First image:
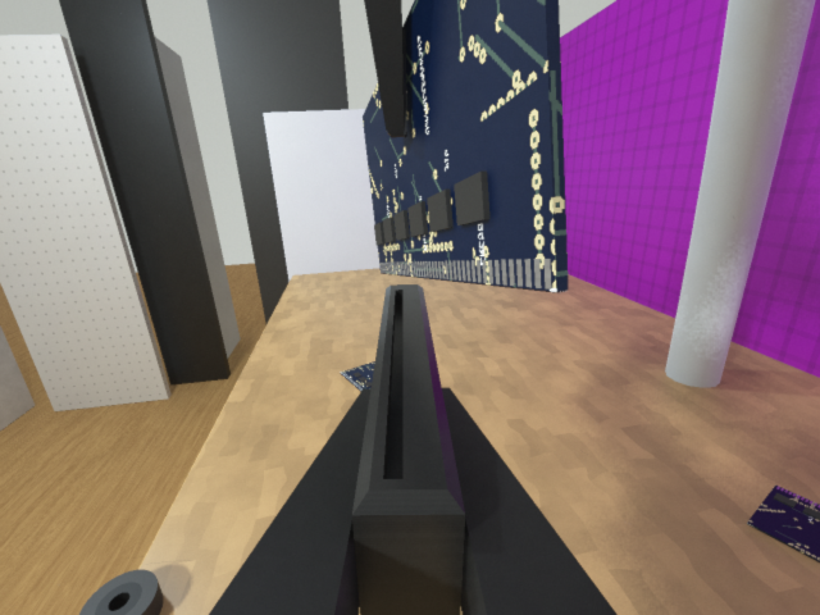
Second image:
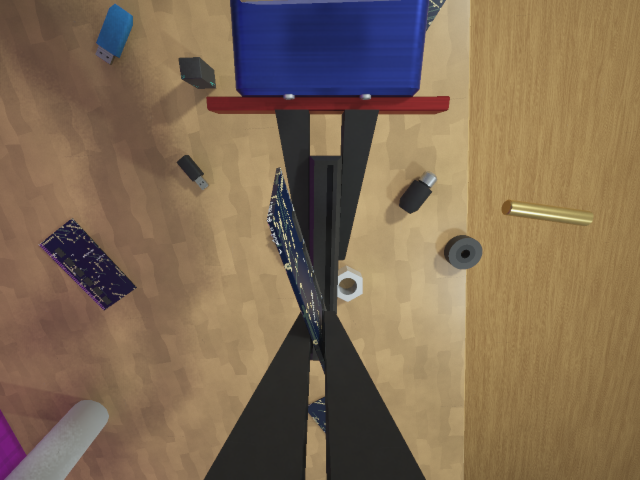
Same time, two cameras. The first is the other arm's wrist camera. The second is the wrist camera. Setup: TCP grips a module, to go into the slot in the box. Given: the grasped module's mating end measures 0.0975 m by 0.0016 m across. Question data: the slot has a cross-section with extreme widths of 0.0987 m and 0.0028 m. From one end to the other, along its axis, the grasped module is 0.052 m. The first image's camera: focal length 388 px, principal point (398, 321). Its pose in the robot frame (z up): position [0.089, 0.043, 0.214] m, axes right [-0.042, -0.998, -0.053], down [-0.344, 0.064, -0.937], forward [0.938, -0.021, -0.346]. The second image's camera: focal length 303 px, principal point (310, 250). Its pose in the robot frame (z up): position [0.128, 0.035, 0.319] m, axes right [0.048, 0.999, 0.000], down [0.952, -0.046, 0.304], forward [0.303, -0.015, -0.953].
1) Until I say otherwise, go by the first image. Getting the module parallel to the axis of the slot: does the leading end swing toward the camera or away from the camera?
Away
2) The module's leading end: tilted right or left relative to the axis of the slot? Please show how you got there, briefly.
Leading end at (426, 278)
30 mm back along its center line: (413, 143)
If it were straight, that would be at (427, 138)
The difference has a component of 12.7 px left
At about 4.63 px/mm, that's 12.7 / 4.63 = 2.7 mm
Its back end leans asin(2.7 / 30) = 5° that way, so its leading end points right
Final answer: Right
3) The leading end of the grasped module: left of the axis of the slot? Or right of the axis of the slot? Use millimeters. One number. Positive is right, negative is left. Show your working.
Leading end at (426, 278), slot at (397, 341)
Gap along the axis ≈ 17.4 mm
Pushed straight in, it lands at (426, 345)
Its miss has a component of 29.3 px right
Scale that way ≈ 3.91 px/mm
Offset = 29.3 / 3.91 = 7.5 mm
Final answer: 7.5
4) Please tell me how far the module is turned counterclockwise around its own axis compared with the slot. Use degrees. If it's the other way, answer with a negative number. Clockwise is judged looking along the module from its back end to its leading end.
16
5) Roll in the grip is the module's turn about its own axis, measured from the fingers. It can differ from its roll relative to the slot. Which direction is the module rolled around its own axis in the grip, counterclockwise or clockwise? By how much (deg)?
Counterclockwise, 15°
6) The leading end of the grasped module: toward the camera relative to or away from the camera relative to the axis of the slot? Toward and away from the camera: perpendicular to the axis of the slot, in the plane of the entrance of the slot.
Toward
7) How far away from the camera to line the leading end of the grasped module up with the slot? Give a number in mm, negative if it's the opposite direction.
3.1
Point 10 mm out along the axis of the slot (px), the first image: (396, 304)
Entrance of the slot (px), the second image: (328, 265)
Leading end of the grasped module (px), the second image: (312, 272)
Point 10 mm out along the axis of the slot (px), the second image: (328, 273)
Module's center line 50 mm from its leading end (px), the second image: (323, 359)
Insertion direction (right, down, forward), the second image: [0.03, -0.30, 0.95]
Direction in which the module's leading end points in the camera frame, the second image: [-0.06, -0.47, 0.88]
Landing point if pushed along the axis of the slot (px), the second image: (313, 259)
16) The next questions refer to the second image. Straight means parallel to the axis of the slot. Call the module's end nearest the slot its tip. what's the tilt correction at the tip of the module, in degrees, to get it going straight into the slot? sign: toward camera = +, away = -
-10°
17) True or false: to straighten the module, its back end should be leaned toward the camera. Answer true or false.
true
